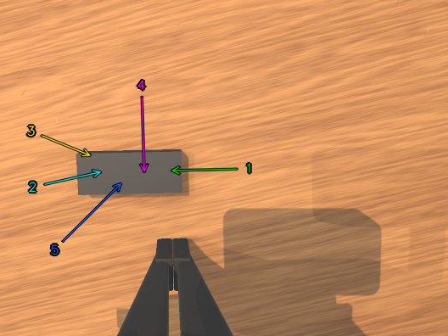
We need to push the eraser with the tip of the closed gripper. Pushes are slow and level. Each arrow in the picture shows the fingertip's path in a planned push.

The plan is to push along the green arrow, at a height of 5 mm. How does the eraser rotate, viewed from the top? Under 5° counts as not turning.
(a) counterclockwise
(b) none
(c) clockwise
b
